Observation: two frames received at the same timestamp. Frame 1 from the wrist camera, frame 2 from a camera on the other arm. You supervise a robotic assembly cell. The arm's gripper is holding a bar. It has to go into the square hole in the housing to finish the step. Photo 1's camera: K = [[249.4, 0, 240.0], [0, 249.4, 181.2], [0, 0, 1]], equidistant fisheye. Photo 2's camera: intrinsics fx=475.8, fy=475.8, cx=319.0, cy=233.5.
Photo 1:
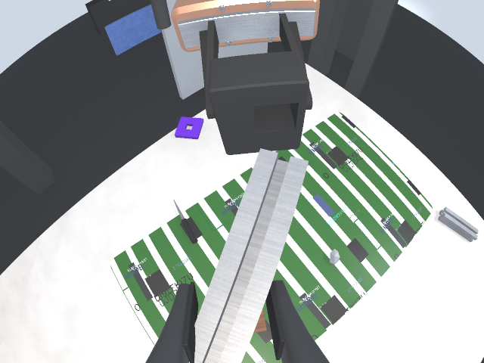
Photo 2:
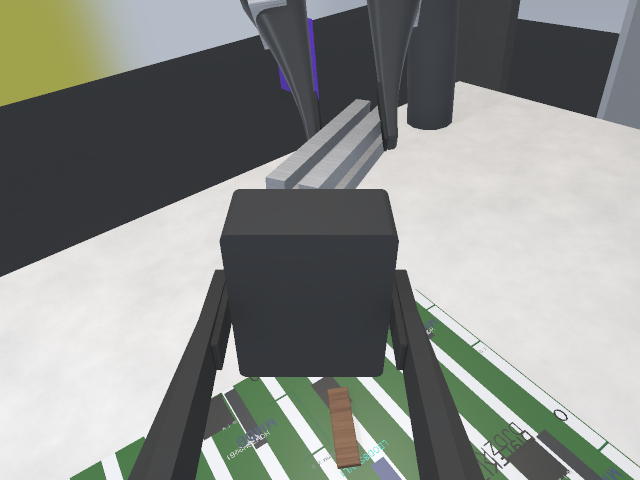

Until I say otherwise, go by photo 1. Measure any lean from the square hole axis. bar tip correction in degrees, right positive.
-23

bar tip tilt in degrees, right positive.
23

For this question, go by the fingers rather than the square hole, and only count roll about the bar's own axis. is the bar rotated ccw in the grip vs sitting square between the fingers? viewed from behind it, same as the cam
yes

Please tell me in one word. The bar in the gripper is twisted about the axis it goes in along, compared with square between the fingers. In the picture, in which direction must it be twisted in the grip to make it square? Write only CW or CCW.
CW
